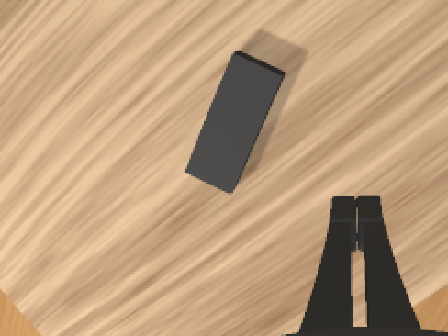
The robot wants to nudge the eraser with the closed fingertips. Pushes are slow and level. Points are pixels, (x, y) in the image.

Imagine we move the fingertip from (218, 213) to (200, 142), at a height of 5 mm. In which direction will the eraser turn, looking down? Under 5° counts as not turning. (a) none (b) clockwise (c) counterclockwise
b

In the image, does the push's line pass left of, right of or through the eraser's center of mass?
Left of it

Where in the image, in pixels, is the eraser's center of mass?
(234, 122)
